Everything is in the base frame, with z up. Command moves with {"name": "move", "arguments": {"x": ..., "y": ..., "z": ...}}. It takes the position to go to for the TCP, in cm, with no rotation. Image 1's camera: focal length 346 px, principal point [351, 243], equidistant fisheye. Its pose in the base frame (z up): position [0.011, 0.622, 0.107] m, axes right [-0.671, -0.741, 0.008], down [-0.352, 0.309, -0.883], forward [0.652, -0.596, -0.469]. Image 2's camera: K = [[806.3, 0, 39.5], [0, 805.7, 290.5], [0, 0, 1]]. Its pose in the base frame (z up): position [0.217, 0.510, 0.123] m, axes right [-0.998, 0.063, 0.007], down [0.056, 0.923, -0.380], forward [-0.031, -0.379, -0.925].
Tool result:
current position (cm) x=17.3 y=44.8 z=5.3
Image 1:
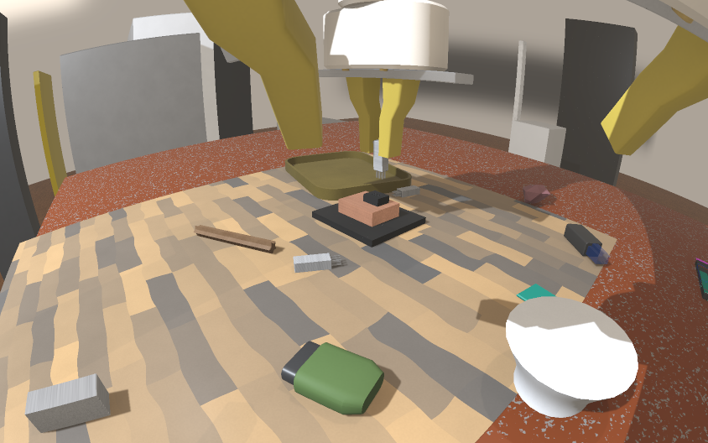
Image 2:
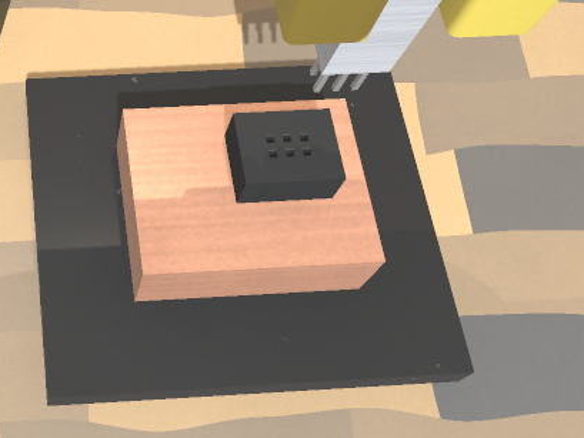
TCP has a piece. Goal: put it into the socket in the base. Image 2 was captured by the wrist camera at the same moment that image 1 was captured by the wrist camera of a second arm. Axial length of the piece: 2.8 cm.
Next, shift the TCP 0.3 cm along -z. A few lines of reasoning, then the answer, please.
Now at x=17.3 y=44.8 z=5.3
Move by x=0.0 y=0.0 z=-0.3
x: 17.3 + 0.0 = 17.3
y: 44.8 + 0.0 = 44.8
z: 5.3 - 0.3 = 5.0
Answer: {"name": "move", "arguments": {"x": 17.3, "y": 44.8, "z": 5.0}}
